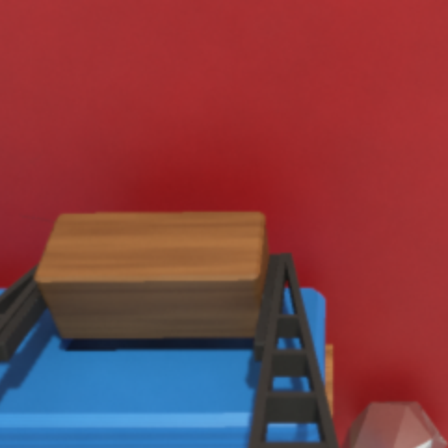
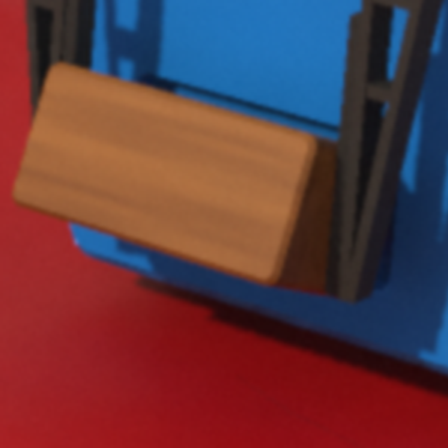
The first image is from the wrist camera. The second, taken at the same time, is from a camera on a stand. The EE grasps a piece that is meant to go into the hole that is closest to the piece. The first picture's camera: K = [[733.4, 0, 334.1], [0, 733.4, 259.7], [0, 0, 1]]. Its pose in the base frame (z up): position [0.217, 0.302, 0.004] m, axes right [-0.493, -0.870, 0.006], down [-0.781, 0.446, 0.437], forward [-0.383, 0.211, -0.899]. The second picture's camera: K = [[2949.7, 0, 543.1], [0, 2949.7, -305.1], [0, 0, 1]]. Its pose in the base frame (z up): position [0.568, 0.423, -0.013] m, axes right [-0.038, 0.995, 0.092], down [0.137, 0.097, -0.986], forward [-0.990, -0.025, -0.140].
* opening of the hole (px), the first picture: (171, 325)
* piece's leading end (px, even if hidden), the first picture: (169, 304)
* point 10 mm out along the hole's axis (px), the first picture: (167, 287)
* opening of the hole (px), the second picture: (259, 179)
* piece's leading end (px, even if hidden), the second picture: (236, 188)
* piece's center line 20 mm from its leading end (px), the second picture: (158, 170)
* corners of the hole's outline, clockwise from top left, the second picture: (137, 70), (402, 144), (388, 294), (126, 212)
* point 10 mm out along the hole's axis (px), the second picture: (217, 194)
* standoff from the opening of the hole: 5.5 mm
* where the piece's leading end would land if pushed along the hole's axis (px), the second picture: (259, 180)
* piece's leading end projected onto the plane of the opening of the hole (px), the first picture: (172, 325)

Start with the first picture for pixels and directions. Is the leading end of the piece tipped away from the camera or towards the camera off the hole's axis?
away

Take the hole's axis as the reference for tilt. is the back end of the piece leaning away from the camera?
no

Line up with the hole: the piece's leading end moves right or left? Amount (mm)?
0.0 mm

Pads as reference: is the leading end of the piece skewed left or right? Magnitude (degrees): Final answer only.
right, 0.7 deg

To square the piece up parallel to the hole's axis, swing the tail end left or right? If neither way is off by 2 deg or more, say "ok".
right

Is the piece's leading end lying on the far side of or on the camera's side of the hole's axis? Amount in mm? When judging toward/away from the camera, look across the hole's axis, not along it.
far side, 0.1 mm

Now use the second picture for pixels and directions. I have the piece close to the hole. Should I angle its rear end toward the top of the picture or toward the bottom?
Bottom

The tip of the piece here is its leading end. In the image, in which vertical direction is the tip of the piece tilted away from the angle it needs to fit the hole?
Down
